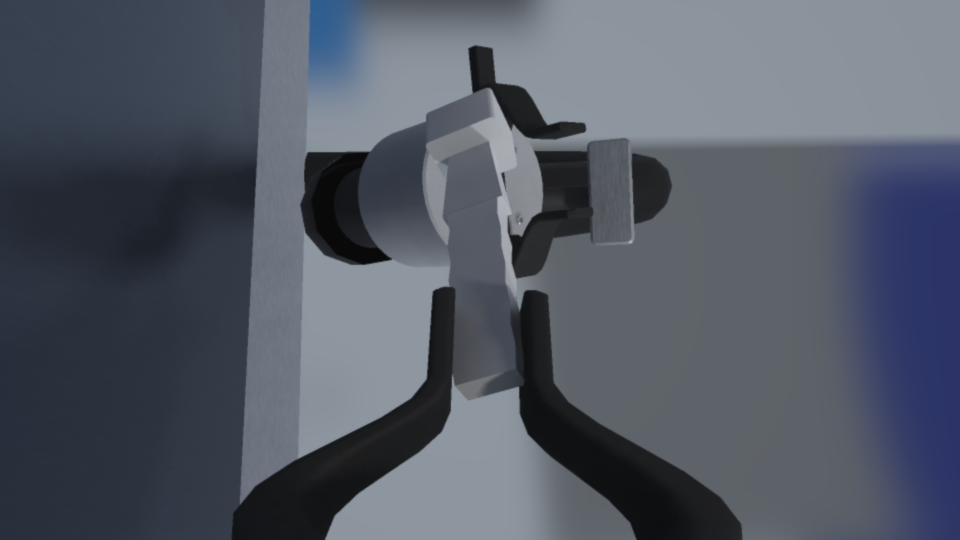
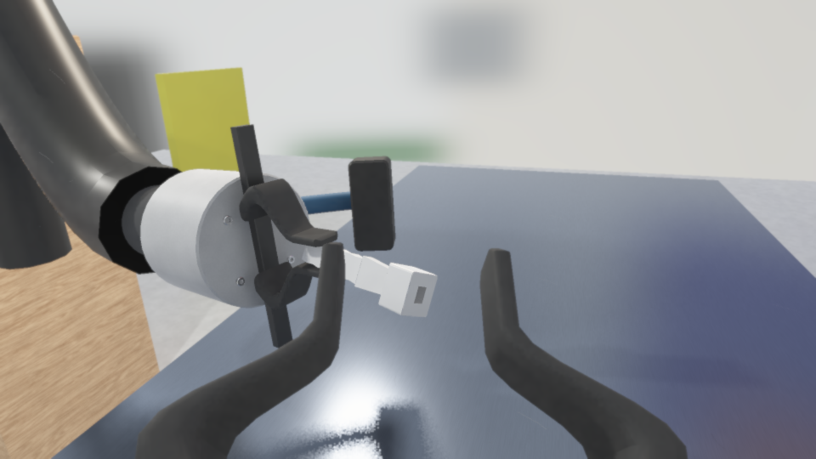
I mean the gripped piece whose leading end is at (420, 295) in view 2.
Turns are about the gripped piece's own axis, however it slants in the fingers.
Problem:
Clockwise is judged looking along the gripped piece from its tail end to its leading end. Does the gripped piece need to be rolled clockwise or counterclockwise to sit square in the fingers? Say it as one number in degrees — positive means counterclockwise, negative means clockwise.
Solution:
-27
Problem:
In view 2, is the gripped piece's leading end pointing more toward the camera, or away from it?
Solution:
Toward
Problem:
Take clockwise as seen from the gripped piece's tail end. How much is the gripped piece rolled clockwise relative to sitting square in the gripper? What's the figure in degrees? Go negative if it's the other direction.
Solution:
-27
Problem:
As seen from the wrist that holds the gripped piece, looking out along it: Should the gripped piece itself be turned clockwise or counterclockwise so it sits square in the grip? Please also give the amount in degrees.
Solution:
Clockwise, 27°
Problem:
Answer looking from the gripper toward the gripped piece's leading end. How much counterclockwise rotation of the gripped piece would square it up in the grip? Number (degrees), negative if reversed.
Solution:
-27
